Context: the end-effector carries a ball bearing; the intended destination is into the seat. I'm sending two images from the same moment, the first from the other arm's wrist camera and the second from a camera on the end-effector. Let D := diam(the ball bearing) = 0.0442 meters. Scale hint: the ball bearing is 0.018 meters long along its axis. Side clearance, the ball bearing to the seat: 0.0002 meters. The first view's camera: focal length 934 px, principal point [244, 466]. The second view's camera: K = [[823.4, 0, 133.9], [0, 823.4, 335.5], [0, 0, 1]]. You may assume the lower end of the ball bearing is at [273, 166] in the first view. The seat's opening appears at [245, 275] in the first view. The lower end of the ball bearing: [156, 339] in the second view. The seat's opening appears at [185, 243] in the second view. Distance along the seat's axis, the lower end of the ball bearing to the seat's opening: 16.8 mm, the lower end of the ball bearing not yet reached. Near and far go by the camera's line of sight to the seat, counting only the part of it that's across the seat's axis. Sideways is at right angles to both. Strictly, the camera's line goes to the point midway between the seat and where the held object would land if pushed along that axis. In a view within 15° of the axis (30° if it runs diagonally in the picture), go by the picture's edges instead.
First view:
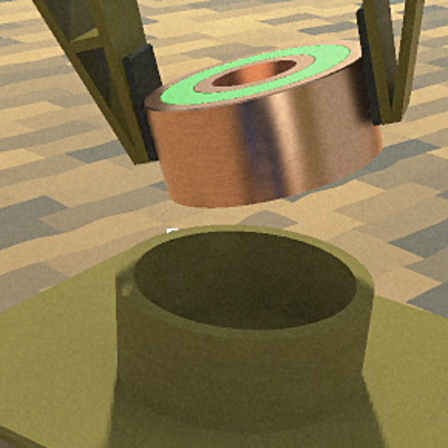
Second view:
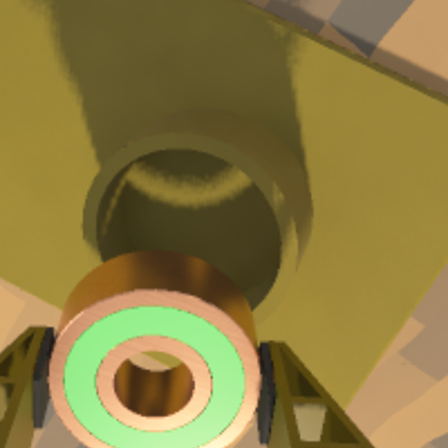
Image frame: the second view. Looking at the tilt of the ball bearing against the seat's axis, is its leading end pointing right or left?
left
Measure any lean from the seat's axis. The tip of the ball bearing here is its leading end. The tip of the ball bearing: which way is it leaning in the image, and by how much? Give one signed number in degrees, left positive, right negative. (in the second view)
15°
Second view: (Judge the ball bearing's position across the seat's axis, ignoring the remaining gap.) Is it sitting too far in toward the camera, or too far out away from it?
Too far out away from it
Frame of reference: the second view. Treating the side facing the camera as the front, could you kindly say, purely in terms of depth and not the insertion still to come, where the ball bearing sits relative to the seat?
Behind it
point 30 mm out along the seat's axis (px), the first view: [255, 122]
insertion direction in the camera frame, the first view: [-0.06, 0.80, 0.60]
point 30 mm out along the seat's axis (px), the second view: [141, 302]
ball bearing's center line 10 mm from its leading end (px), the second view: [155, 363]
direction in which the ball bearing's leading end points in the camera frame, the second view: [0.06, -0.51, 0.86]
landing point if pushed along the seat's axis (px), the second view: [179, 305]
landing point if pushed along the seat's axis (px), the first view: [267, 244]
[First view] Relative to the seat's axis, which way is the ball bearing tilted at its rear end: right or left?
left
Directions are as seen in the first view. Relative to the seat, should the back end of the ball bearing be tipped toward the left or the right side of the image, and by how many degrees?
Toward the right side, 16 degrees
